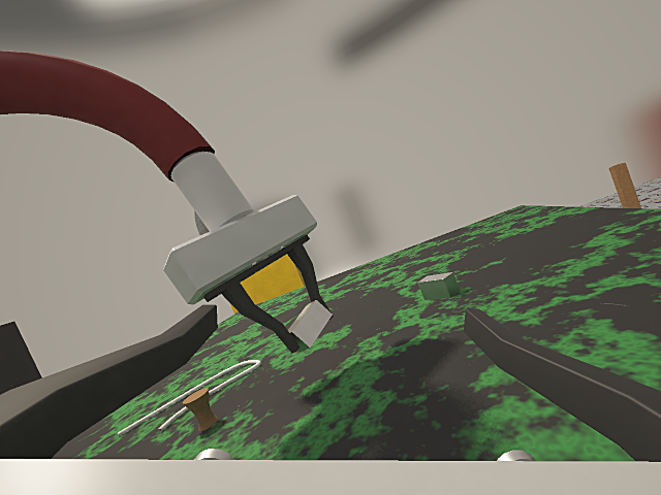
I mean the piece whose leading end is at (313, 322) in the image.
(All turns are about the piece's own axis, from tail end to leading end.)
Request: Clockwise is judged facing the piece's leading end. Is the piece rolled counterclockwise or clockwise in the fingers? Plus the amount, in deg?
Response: counterclockwise, 12°
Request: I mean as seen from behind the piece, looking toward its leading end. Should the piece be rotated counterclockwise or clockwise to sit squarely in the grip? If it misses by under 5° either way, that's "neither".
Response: counterclockwise
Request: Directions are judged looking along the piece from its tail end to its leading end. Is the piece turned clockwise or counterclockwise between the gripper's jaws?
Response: clockwise
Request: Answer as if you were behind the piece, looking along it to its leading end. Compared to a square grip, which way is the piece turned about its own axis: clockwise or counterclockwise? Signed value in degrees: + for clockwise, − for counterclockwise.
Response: 12
